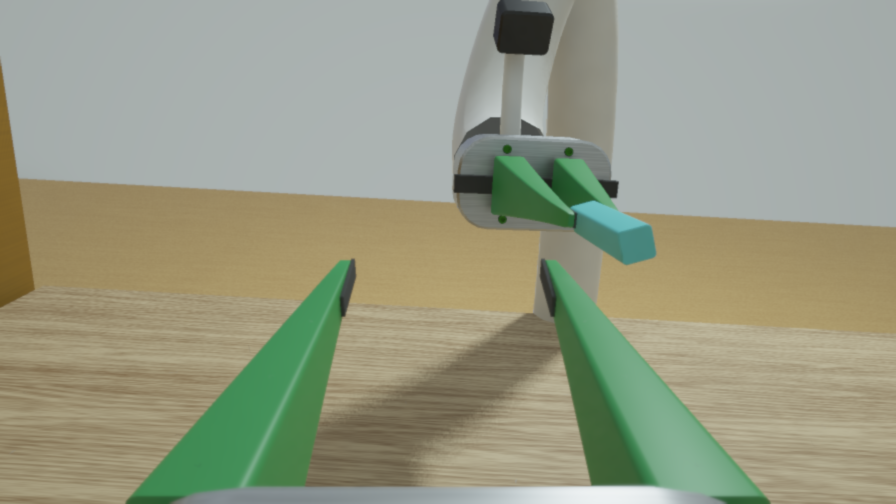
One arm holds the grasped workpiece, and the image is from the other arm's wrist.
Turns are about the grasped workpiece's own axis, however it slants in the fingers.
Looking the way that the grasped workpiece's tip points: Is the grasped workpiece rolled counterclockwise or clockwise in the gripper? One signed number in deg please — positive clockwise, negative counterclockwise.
+17
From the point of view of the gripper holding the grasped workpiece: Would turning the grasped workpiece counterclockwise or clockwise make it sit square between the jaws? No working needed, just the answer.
counterclockwise
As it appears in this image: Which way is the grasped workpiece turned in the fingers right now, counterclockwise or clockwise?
counterclockwise
